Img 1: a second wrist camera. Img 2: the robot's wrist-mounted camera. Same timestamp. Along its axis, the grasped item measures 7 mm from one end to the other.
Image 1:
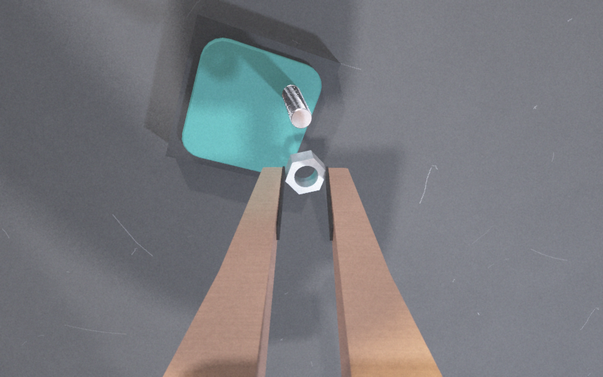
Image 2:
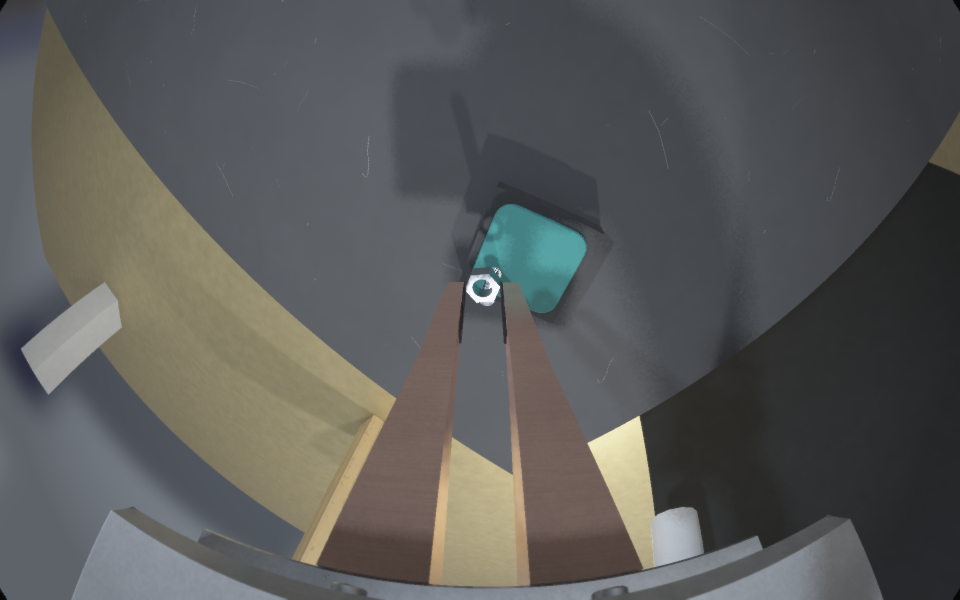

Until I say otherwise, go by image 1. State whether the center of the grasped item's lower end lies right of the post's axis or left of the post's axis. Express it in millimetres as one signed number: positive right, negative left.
-5.4

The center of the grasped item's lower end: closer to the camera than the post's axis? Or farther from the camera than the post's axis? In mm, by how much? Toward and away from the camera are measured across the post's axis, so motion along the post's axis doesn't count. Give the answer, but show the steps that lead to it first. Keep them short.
Image 1: leading end at (303, 167), post at (301, 118)
Image 2: leading end at (484, 280), post at (486, 299)
Let g be the gap along the axis, d the offset away from image 1's camera, and s the offset to the right in image 1
s ≈ -5.4 mm
In image 1 it looks 16.3 mm out along the axis: 0.4 g + 0.92 d + 0.04 s = 16.3
In image 2 it looks -7.4 mm out along the axis: 0.53 g - 0.71 d + 0.47 s = -7.4
Solving: g = 9.4 mm, d = 13.9 mm
So: Farther, 13.9 mm
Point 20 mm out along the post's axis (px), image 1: (311, 142)
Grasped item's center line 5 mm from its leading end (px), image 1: (305, 174)
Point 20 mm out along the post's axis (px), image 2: (478, 323)
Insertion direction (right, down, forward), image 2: [0.18, -0.50, 0.85]
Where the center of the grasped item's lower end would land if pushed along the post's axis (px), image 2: (488, 271)
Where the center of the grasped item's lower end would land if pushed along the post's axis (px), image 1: (299, 155)
